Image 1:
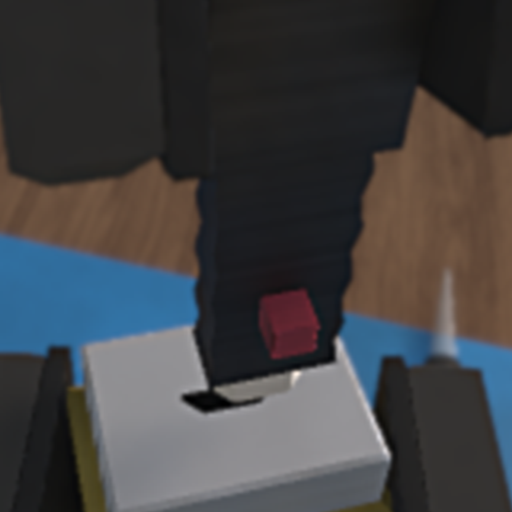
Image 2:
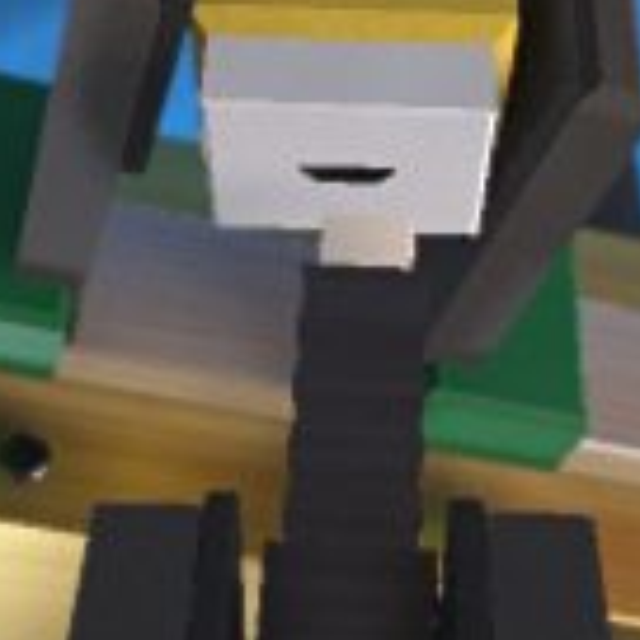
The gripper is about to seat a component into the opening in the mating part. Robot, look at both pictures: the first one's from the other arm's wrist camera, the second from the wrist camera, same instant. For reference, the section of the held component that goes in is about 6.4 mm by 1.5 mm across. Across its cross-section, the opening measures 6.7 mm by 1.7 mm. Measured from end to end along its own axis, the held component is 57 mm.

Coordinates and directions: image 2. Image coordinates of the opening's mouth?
[346, 174]

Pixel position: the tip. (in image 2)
[368, 220]

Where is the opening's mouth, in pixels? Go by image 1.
[229, 397]

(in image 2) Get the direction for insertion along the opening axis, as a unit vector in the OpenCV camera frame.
[0.04, -0.85, 0.53]

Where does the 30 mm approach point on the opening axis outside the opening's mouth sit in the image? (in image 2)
[328, 575]

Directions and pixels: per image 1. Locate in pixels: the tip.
[259, 389]

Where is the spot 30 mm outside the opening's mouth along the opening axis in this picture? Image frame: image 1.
[251, 64]

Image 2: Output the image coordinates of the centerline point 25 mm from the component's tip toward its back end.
[350, 557]

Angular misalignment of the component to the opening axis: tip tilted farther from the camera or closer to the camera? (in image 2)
Closer

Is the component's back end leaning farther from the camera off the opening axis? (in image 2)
Yes

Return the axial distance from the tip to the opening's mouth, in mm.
2.8 mm

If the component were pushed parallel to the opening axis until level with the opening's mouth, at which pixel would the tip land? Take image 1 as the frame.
[257, 411]

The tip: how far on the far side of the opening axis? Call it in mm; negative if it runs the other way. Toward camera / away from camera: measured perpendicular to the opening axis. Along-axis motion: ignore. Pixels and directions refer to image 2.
1.7

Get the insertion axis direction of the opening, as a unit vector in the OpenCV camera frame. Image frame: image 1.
[-0.04, 0.72, 0.69]

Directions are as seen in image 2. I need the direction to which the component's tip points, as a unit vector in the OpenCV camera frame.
[0.05, -0.87, 0.49]

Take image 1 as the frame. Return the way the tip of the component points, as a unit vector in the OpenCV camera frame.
[-0.03, 0.69, 0.72]

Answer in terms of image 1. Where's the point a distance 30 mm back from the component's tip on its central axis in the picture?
[294, 50]

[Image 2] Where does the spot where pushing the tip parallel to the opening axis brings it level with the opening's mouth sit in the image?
[369, 189]

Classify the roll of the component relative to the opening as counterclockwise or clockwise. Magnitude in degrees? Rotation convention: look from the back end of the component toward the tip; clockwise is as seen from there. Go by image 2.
0 degrees

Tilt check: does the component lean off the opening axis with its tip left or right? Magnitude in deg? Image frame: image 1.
0 degrees

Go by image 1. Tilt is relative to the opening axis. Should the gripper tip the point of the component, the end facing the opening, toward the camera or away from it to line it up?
Toward the camera

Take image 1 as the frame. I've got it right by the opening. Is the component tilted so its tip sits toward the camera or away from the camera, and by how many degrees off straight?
Tip away from the camera, 3°
